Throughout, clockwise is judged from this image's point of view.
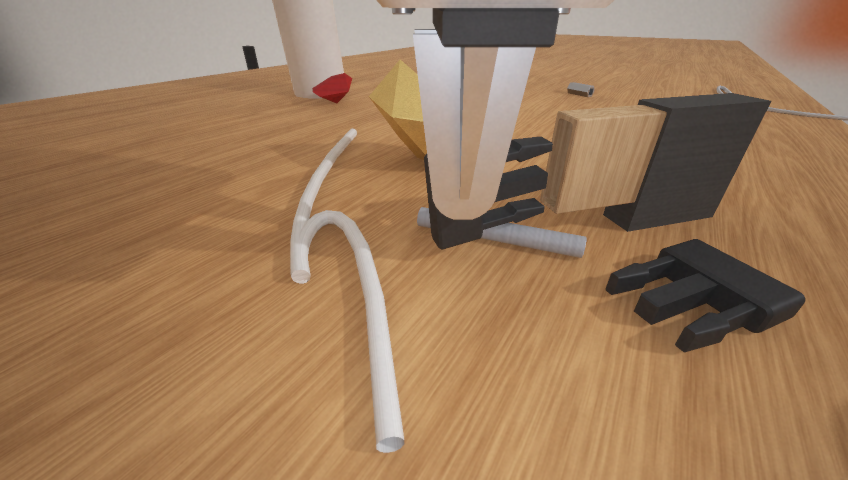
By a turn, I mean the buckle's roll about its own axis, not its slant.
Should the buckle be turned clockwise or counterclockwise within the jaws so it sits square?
Counterclockwise
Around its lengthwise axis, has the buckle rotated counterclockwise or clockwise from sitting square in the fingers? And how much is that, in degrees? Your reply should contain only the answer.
Clockwise, 4°
